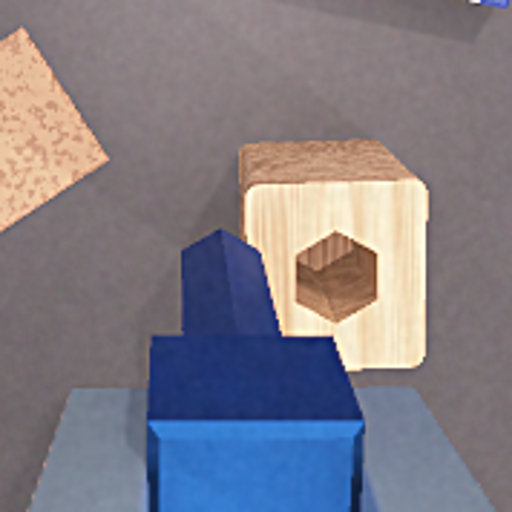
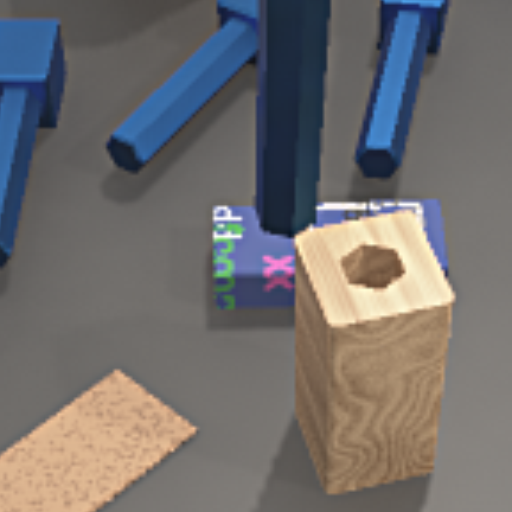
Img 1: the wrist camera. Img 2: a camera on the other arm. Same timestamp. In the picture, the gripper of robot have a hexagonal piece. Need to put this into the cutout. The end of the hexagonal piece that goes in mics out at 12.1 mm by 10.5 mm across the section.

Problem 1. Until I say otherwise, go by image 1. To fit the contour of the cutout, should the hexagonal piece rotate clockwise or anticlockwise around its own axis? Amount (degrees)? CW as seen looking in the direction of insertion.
Anticlockwise, 2°
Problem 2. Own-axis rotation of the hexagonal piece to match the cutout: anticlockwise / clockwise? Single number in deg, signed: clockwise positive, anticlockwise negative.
-2
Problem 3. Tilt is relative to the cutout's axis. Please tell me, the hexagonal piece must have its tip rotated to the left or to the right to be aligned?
To the right.
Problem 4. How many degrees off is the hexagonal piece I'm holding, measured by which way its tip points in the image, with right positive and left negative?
-2°
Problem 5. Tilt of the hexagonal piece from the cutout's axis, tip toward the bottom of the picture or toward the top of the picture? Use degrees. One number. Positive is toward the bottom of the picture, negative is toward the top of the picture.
-3
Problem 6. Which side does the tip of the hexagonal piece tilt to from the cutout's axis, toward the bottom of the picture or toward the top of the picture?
Up
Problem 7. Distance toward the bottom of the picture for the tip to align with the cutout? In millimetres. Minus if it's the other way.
3.4
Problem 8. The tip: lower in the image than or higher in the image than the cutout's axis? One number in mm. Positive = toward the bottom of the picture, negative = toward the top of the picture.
-3.4
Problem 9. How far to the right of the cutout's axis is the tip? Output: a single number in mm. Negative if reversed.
-16.6
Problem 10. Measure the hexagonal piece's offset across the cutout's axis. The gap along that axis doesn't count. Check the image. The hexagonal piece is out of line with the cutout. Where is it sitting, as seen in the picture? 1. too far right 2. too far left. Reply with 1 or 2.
2
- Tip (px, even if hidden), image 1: [220, 271]
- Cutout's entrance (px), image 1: [336, 277]
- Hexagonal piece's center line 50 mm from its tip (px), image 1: [237, 395]
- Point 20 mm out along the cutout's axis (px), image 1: [349, 309]
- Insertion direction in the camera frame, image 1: [0.03, -0.29, 0.96]
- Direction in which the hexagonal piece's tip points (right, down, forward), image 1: [0.00, -0.34, 0.94]
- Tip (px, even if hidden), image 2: [285, 218]
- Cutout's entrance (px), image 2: [372, 266]
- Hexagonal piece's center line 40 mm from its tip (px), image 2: [292, 41]
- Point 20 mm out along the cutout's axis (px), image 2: [376, 186]
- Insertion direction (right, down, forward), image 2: [0.02, 0.57, 0.82]
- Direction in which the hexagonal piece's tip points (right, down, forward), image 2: [-0.02, 0.53, 0.85]
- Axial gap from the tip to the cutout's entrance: 12.9 mm
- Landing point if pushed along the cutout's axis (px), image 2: [285, 269]
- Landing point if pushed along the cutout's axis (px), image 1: [219, 253]
